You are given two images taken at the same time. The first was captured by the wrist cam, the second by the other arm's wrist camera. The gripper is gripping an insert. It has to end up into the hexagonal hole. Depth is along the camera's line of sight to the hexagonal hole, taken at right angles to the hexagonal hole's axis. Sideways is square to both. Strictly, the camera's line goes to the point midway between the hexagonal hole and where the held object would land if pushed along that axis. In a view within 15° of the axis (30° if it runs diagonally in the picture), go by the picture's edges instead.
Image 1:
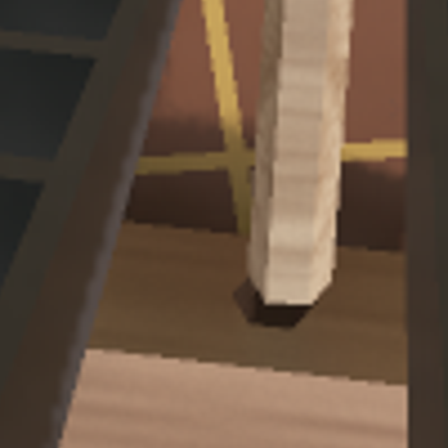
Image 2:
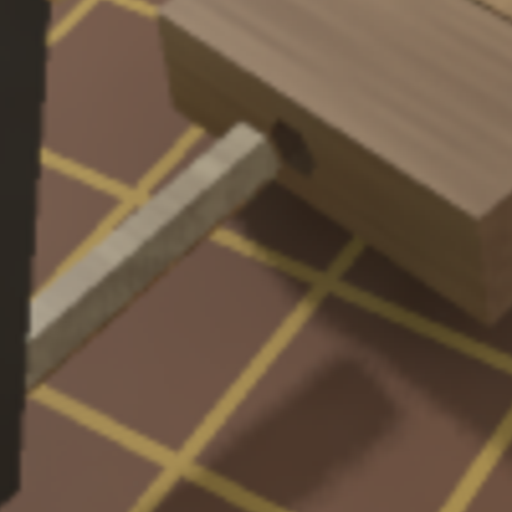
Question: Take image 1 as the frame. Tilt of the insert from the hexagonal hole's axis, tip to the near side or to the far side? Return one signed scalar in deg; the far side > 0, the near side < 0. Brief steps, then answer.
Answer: If it were straight, the insert would be seen about 48° from end-on
It's seen about 52° from end-on
Its rear end leans 52 - 48 = 4° to the far side, so its tip points to the near side
So: -4
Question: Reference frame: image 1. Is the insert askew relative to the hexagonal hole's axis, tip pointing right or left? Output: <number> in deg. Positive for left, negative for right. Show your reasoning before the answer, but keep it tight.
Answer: Tip at (289, 277)
30 mm back along its center line: (306, 34)
If it were straight, that would be at (311, 43)
The difference has a component of 5.9 px left
At about 9.21 px/mm, that's 5.9 / 9.21 = 0.6 mm
Its rear end leans asin(0.6 / 30) = 1° that way, so its tip points right
So: -1
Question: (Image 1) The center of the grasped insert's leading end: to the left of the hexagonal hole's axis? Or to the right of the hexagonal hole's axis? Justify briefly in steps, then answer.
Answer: Tip at (289, 277), hexagonal hole at (273, 297)
Gap along the axis ≈ 5.1 mm
Pushed straight in, it lands at (286, 314)
Its miss has a component of 13.8 px right
Scale that way ≈ 8.67 px/mm
Offset = 13.8 / 8.67 = 1.6 mm
So: right
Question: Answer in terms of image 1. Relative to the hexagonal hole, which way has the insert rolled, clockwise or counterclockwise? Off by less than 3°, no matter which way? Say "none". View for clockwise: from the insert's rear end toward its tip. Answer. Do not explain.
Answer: none
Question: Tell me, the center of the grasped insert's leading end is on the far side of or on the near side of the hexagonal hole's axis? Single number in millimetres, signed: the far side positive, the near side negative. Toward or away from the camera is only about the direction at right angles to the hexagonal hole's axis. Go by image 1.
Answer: -2.3
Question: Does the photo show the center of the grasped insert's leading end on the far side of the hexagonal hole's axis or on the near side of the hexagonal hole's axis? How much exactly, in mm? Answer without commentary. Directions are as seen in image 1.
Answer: near side, 2.3 mm
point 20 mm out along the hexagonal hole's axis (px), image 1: (287, 149)
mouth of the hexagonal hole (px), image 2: (293, 148)
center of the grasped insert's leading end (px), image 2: (257, 150)
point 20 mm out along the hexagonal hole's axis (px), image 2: (189, 229)
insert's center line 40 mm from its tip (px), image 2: (44, 335)
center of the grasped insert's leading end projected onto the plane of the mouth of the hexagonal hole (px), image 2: (283, 131)
